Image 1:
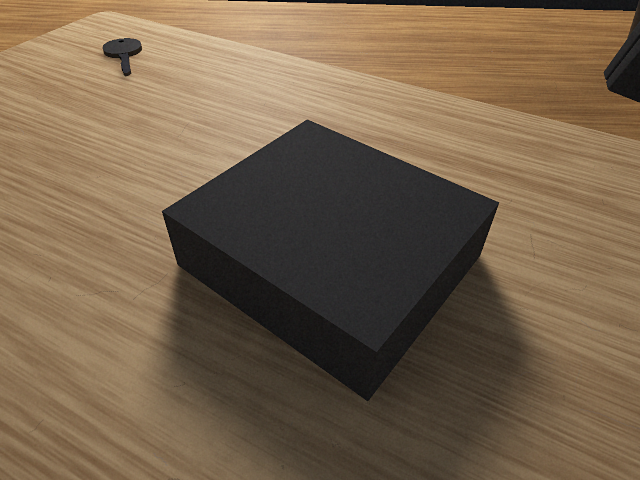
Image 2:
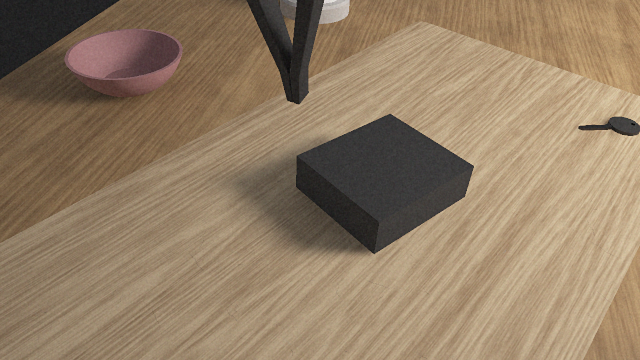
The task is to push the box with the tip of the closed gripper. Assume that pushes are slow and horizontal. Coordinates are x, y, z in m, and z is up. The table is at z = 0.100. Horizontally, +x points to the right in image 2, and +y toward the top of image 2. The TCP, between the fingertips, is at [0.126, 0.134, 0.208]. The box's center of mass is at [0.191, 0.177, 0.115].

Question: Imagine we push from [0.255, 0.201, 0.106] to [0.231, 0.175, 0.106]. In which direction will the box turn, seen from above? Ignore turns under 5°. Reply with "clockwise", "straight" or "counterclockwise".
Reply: clockwise
